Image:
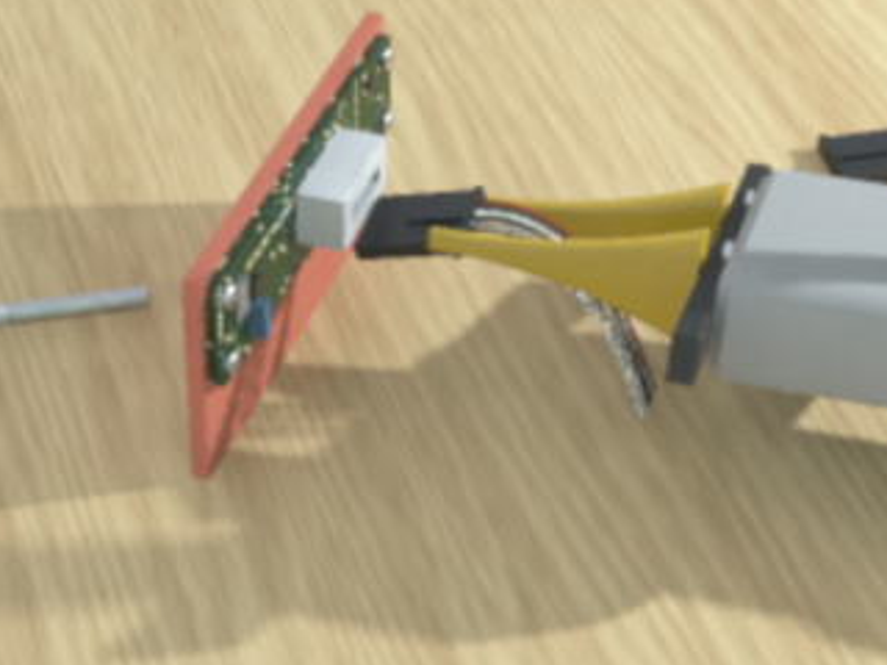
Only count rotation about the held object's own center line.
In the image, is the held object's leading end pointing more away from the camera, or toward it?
away
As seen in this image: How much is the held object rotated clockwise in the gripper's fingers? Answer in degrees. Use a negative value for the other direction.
-19
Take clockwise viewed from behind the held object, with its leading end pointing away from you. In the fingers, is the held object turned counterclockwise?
yes
